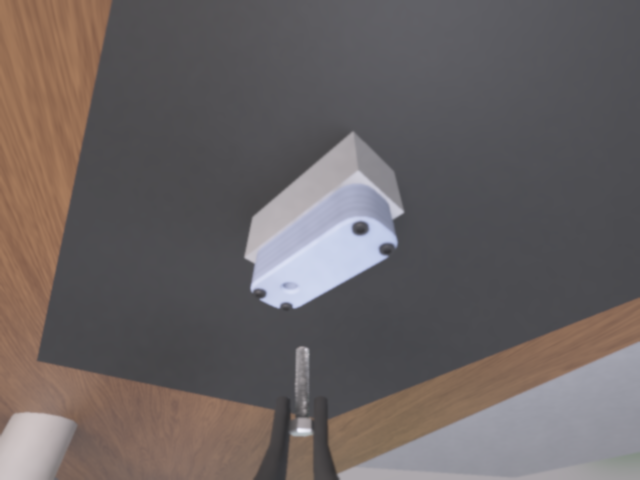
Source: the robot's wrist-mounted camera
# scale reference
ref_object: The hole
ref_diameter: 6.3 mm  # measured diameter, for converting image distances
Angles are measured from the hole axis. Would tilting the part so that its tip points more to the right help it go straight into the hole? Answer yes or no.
yes

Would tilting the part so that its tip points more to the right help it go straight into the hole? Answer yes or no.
yes

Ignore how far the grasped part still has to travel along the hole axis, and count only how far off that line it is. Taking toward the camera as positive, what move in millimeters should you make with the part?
6.2 mm

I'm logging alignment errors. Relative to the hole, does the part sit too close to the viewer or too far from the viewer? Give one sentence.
It sits too far from the viewer.

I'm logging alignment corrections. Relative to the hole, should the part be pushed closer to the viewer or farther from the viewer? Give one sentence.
It should be pushed closer to the viewer.

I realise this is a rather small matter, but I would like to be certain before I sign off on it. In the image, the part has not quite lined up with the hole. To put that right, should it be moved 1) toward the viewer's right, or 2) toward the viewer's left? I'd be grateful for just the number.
2
